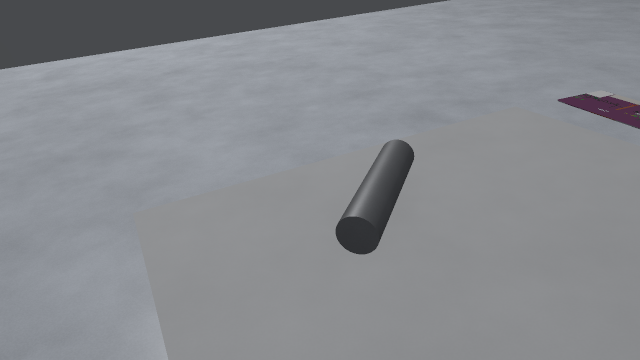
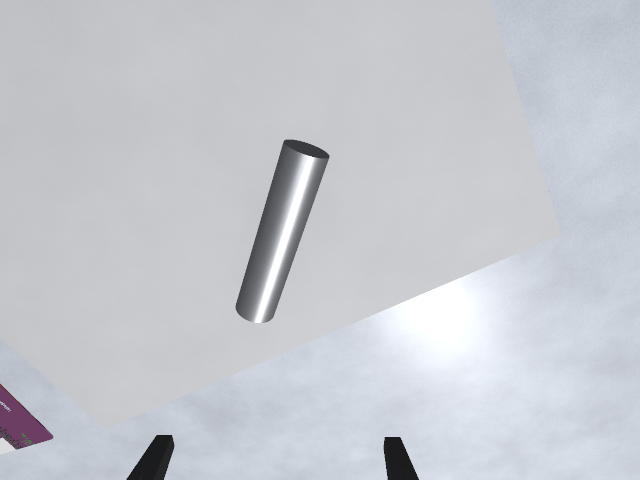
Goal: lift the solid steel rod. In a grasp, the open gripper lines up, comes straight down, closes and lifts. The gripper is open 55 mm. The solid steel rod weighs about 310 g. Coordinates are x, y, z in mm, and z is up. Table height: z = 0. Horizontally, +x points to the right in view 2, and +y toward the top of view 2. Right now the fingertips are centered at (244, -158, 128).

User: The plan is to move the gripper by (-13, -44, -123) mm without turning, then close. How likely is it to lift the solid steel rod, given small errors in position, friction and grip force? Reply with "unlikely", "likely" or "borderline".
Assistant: borderline
